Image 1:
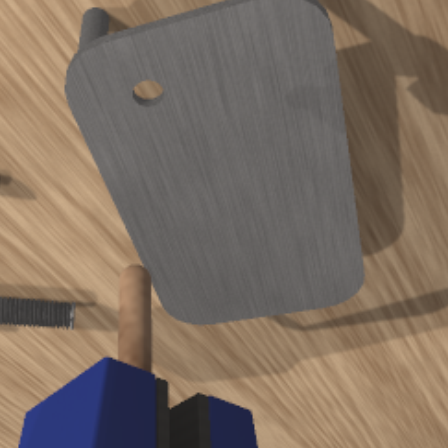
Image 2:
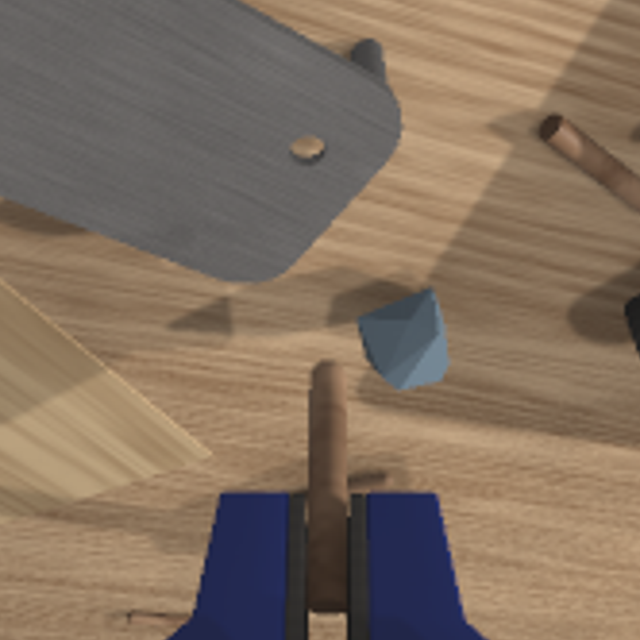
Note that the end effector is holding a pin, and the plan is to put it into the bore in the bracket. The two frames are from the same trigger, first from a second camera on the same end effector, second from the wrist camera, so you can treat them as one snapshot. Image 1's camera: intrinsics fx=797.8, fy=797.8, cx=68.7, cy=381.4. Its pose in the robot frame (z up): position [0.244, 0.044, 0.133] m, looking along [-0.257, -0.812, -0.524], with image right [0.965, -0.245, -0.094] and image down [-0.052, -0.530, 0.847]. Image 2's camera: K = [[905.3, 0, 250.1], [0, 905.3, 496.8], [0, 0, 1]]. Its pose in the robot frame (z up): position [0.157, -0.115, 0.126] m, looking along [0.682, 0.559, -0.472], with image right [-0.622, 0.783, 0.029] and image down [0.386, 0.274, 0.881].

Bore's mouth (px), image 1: (148, 93)
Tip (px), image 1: (135, 267)
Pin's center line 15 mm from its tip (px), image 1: (135, 354)
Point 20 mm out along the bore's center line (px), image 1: (142, 175)
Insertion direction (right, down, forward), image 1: [0.09, -0.85, 0.52]
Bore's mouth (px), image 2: (307, 151)
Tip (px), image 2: (327, 364)
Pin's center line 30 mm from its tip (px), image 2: (327, 575)
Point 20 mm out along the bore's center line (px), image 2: (316, 251)
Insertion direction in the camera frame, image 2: [-0.03, -0.88, 0.47]
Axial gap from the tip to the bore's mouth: 39.5 mm
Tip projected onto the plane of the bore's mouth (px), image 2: (309, 151)
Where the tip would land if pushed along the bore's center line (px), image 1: (146, 93)
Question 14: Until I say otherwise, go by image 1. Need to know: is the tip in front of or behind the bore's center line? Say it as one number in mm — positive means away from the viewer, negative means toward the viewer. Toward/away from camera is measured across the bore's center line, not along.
-0.1
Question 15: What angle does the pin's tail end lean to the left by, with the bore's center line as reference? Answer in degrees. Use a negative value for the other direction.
-3
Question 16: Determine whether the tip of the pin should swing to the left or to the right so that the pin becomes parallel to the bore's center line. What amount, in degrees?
Right, 3 degrees
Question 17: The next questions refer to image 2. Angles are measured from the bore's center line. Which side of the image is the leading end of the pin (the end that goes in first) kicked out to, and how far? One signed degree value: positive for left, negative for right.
-4°
